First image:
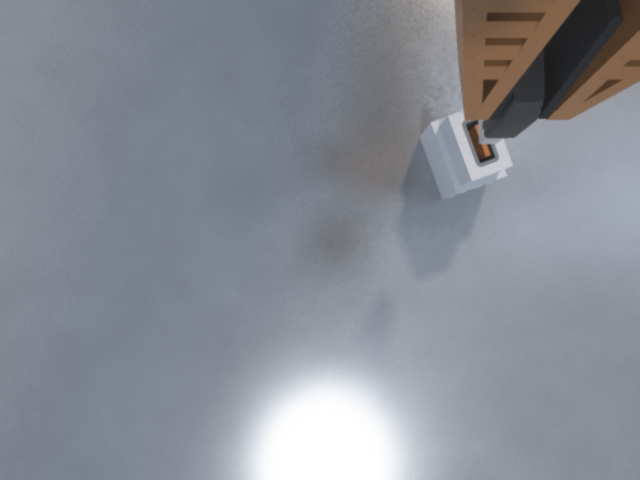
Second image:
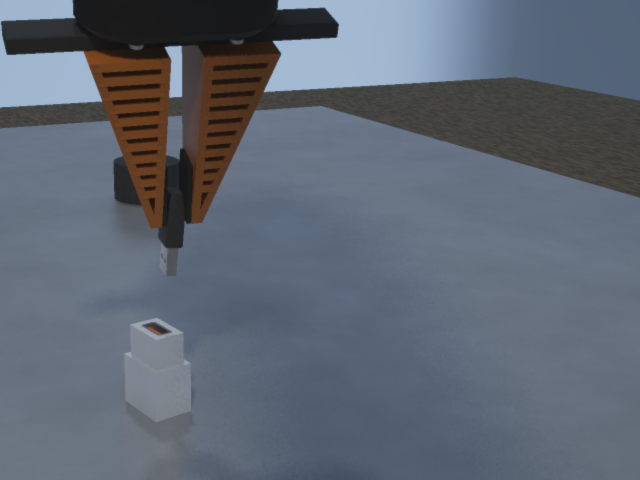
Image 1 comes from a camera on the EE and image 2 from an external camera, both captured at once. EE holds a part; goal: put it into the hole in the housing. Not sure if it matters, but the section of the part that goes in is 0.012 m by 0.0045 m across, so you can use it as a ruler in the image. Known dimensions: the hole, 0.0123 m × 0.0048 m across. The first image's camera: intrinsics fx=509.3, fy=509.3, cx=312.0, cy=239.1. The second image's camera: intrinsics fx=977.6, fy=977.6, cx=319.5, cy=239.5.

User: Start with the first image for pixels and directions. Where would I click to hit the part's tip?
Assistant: [488, 119]
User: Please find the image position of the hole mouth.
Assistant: [480, 140]
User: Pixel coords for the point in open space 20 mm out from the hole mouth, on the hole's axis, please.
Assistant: [503, 124]
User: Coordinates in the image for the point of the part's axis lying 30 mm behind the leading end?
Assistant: [523, 78]
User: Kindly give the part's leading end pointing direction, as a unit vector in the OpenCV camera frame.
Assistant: [0.12, 0.02, 0.99]
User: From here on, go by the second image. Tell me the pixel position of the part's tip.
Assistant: [168, 271]
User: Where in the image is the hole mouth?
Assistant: [156, 328]
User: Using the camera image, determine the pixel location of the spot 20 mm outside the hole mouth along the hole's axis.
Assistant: [155, 281]
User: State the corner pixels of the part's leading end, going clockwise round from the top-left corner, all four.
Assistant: [159, 266], [170, 266], [177, 276], [165, 276]
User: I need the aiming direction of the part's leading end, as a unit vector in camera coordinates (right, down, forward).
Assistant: [-0.11, 0.96, 0.27]
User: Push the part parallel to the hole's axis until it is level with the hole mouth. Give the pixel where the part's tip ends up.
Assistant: [168, 327]
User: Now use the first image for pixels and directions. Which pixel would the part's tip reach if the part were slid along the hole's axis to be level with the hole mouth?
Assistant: [463, 139]
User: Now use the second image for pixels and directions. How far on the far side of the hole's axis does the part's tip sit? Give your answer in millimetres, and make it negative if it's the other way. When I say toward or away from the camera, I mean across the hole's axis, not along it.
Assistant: 0.6
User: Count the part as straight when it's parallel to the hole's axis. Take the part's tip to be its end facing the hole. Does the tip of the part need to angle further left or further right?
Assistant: Further right
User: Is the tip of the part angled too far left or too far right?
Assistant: Too far left
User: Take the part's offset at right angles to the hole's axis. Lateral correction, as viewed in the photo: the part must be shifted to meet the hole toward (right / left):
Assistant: Left
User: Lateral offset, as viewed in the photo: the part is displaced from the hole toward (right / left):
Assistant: Right
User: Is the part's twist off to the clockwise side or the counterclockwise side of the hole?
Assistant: clockwise
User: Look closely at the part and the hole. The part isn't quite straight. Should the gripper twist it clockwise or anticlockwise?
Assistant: anticlockwise
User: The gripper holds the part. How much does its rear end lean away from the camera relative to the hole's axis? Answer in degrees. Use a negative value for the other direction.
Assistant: 0.4
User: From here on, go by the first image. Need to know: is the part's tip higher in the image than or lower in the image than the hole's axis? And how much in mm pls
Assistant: higher, 0.4 mm
